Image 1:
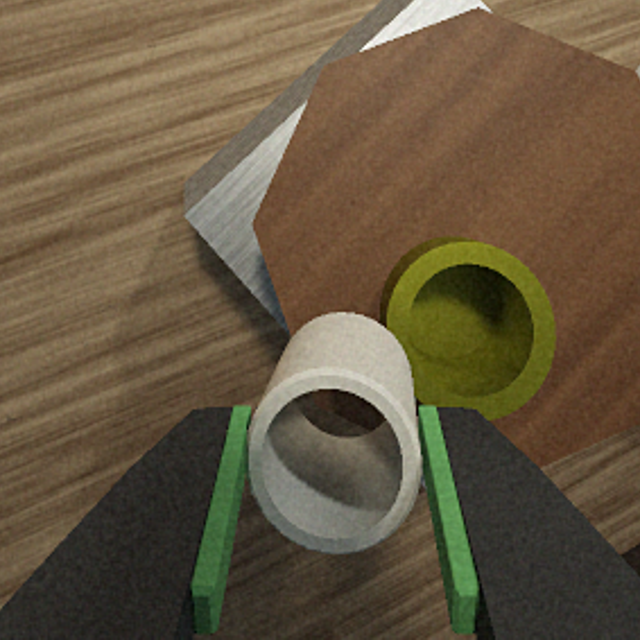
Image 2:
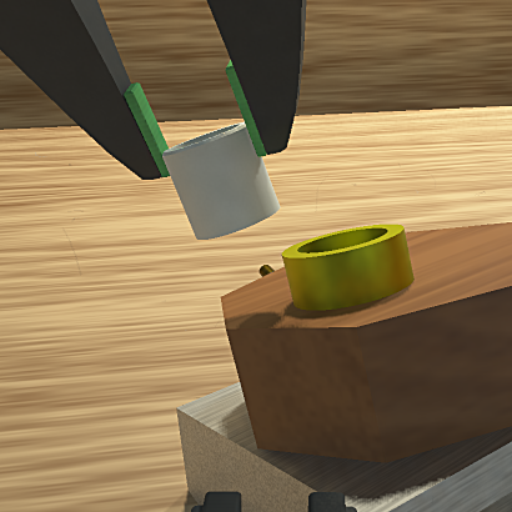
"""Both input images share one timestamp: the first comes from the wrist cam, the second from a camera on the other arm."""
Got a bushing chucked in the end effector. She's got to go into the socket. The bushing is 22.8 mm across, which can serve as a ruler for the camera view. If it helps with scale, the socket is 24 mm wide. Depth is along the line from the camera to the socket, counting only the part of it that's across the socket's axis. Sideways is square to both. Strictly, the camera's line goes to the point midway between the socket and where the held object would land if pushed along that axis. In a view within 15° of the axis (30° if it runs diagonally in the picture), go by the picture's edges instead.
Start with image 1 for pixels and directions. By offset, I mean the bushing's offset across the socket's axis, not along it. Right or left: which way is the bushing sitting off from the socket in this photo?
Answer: left
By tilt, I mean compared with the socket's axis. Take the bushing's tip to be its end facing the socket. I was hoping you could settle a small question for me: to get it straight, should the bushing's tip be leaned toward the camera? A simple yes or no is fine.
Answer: No
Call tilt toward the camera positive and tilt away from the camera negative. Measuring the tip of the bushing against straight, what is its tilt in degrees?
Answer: +3°
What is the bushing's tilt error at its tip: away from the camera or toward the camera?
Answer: The tip is off by 3° toward the camera.
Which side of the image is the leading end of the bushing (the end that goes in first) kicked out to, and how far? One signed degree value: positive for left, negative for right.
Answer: -7°
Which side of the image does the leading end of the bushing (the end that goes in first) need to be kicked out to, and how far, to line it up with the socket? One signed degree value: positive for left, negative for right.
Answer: 7°
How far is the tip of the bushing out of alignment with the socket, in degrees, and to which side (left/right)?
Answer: 7 degrees, right
